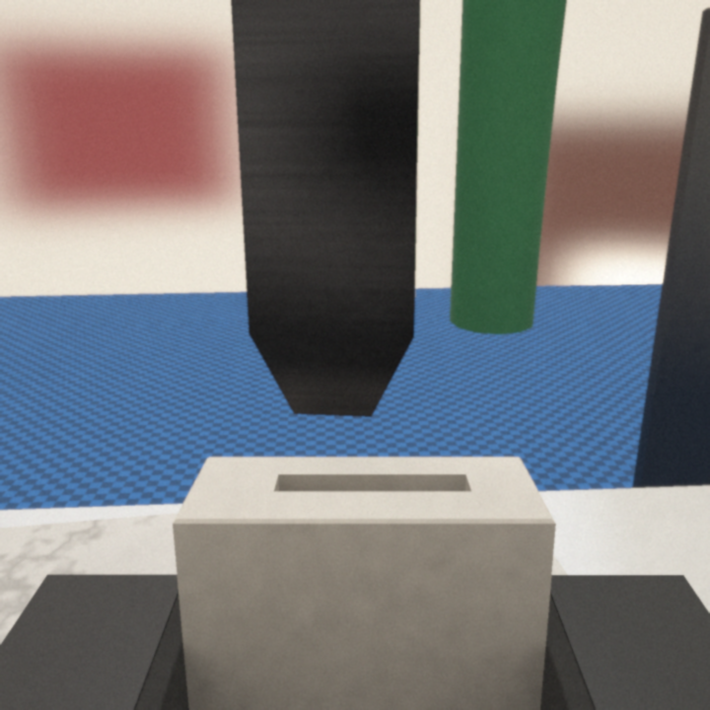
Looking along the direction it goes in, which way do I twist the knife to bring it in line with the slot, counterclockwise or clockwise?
Twist it 6.4° counterclockwise.
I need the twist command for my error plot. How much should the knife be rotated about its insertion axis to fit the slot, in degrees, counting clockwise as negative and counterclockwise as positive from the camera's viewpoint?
6.4°
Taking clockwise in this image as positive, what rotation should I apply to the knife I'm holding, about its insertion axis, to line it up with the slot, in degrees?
-6.4°
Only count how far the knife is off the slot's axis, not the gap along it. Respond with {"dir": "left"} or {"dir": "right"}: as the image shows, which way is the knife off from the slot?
{"dir": "left"}
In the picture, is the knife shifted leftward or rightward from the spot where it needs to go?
It's shifted leftward.
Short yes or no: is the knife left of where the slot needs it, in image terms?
Yes
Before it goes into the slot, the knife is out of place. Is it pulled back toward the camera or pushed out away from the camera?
Pushed out
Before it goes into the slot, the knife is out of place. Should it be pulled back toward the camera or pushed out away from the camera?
Pulled back
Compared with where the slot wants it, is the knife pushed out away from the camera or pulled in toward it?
Pushed out
